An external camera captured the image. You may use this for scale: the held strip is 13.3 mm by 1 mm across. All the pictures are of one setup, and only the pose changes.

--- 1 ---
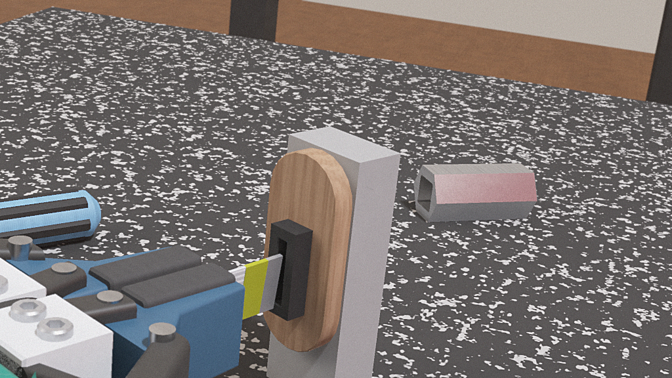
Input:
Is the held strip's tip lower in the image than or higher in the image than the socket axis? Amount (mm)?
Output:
1.6 mm lower

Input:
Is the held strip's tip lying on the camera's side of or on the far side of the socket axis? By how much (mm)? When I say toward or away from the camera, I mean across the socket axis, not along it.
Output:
1.3 mm to the far side

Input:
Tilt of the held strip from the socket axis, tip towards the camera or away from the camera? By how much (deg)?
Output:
2° towards
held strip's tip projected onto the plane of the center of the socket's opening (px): [277, 281]

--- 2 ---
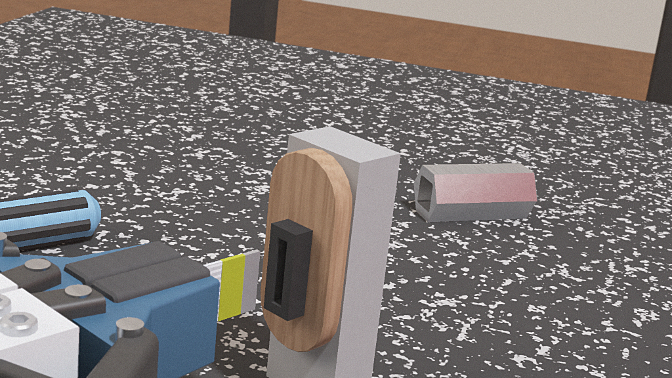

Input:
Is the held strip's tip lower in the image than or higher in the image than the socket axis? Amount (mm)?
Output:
0.0 mm

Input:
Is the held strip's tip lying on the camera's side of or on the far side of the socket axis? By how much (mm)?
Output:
0.0 mm

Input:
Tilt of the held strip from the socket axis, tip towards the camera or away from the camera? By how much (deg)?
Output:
0°
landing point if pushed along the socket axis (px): [279, 272]

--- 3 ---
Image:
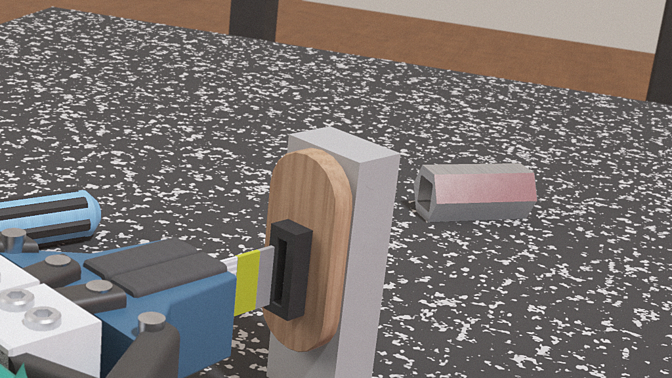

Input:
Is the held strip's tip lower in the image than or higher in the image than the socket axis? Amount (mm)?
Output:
0.0 mm

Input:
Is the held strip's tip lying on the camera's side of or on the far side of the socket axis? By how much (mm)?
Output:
0.0 mm

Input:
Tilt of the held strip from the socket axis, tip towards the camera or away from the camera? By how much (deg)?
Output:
0°
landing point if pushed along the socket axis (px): [279, 272]

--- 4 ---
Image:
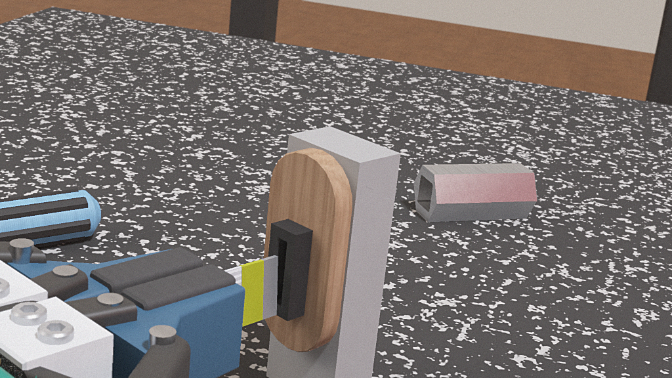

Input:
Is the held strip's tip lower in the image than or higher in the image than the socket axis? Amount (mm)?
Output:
2.4 mm lower

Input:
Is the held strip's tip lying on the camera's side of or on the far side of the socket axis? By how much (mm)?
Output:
2.2 mm to the far side

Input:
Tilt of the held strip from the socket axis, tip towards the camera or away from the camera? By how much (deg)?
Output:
0°
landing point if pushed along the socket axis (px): [276, 285]

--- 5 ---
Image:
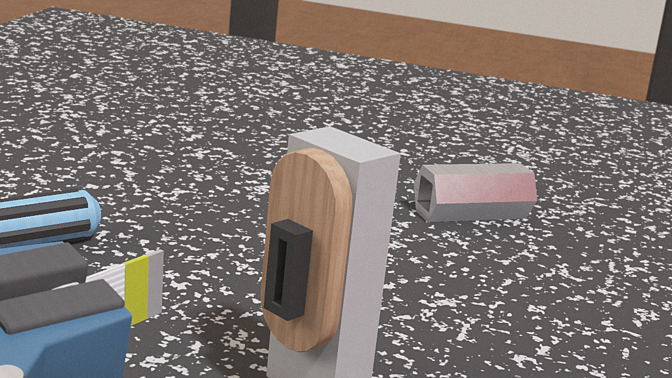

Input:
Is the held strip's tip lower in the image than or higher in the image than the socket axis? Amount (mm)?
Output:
5.2 mm higher

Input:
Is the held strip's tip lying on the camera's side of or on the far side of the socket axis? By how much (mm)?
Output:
2.5 mm to the far side

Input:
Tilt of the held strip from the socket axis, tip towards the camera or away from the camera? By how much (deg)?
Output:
6° away
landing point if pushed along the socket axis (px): [265, 251]

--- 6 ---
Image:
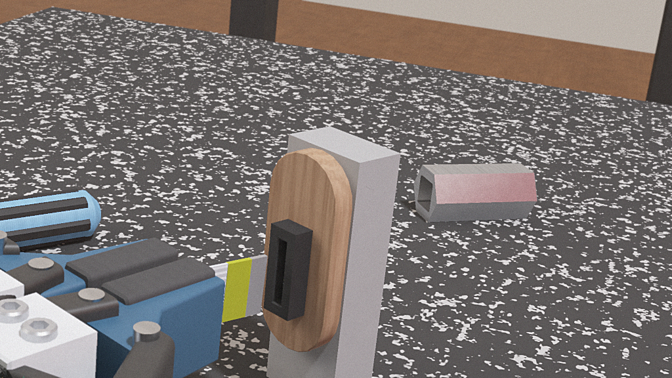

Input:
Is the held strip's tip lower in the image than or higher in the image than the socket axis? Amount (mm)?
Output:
1.3 mm lower

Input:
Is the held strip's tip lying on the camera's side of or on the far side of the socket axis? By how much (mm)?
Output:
1.9 mm to the far side

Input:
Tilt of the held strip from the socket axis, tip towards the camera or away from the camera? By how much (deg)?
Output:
3° towards
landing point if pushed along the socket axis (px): [275, 279]

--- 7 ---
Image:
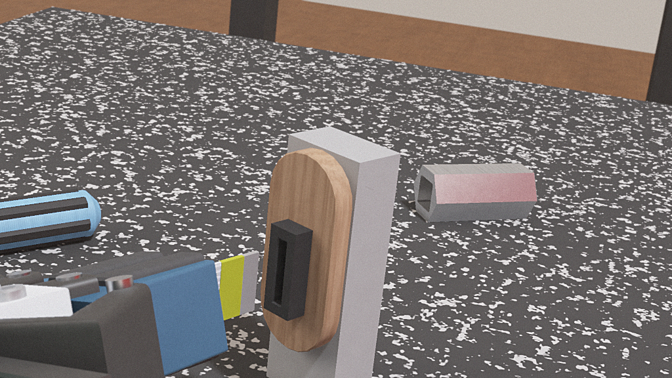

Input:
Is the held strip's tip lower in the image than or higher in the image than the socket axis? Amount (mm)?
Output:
0.1 mm lower

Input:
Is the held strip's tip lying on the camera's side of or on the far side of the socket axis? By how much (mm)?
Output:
0.2 mm to the camera's side

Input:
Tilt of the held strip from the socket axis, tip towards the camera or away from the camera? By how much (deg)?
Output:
0°
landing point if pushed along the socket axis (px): [279, 272]

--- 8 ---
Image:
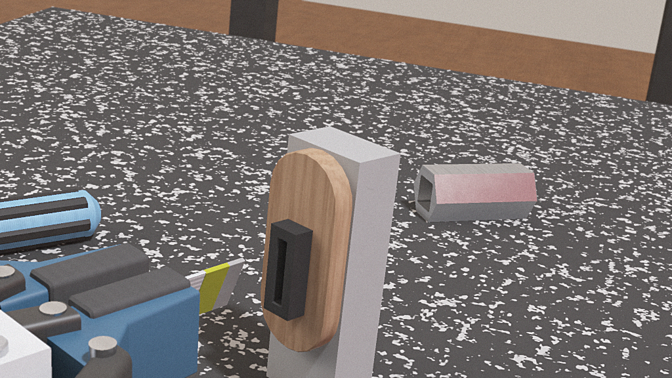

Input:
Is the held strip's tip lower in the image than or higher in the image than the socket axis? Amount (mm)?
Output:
0.9 mm higher

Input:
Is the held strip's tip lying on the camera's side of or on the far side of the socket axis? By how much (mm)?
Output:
2.5 mm to the far side

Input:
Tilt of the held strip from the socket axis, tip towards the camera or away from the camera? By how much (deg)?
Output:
2° towards
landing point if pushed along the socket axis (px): [270, 270]
